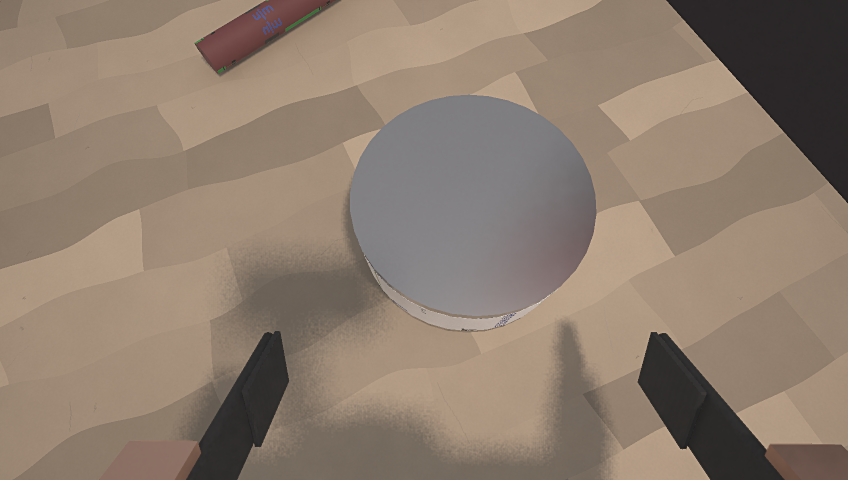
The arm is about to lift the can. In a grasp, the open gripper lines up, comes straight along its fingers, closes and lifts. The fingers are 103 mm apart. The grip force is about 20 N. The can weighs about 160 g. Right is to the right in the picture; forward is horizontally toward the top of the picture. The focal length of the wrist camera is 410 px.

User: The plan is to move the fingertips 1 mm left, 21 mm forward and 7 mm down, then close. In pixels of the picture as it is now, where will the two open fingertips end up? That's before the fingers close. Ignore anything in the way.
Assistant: (297, 291) and (616, 291)

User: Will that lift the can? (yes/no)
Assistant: no

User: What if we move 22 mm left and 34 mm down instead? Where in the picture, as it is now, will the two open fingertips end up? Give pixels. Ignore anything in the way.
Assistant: (255, 365) and (535, 365)

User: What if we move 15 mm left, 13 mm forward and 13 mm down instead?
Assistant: (257, 319) and (570, 320)

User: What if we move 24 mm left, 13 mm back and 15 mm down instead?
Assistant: (218, 404) and (549, 405)

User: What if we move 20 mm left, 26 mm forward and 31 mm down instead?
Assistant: (269, 294) and (538, 294)

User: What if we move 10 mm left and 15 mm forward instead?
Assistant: (257, 306) and (599, 306)
